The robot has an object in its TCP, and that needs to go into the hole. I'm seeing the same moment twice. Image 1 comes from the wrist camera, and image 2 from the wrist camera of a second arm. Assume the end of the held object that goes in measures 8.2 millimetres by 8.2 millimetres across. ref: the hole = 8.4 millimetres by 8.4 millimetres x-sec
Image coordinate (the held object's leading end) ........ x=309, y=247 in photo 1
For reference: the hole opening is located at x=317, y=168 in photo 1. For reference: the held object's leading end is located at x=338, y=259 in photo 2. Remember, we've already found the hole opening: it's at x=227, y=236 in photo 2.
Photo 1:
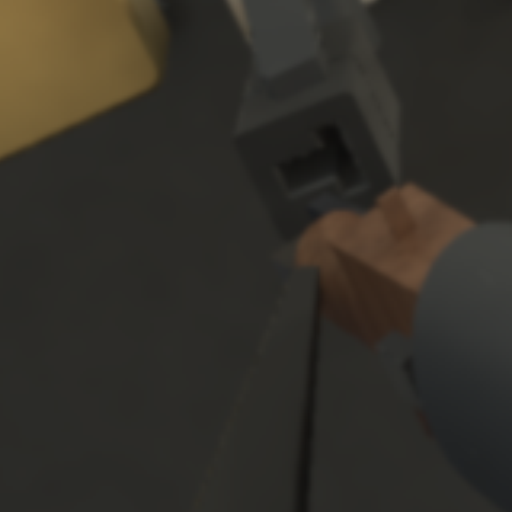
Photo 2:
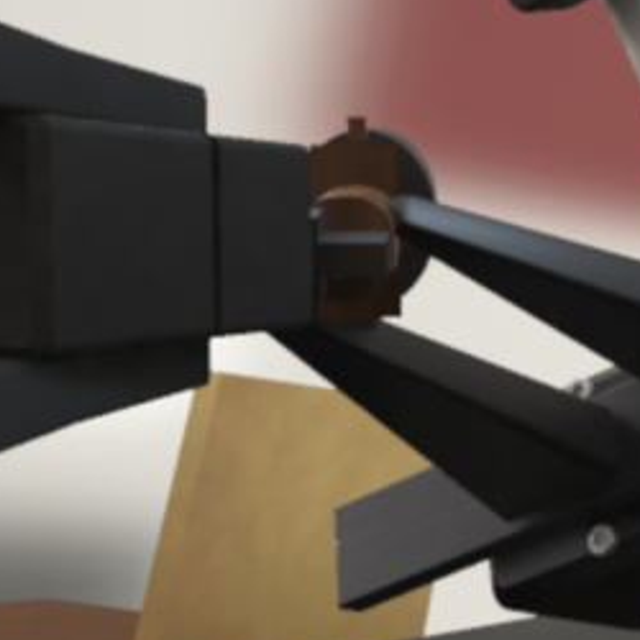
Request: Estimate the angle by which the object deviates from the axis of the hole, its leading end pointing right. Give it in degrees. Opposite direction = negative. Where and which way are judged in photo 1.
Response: -23
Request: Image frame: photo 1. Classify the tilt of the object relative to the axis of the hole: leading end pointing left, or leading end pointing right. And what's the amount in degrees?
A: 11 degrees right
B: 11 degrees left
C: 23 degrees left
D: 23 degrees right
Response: C
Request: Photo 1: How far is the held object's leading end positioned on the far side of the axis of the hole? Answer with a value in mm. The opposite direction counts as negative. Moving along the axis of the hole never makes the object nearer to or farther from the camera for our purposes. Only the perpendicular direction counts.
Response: 2.5
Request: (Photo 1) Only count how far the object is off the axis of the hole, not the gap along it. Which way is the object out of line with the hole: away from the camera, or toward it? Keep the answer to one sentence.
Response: It is out of line away from the camera.
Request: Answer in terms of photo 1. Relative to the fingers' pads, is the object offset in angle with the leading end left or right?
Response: left
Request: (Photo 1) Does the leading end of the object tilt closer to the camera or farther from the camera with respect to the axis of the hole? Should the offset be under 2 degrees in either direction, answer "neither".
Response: farther
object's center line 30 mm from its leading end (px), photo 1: x=445, y=323
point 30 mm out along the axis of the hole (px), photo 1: x=299, y=334
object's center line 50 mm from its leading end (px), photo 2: x=369, y=214
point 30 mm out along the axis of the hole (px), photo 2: x=436, y=236
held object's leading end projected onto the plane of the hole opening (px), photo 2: x=241, y=262
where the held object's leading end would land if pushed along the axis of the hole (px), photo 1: x=315, y=187
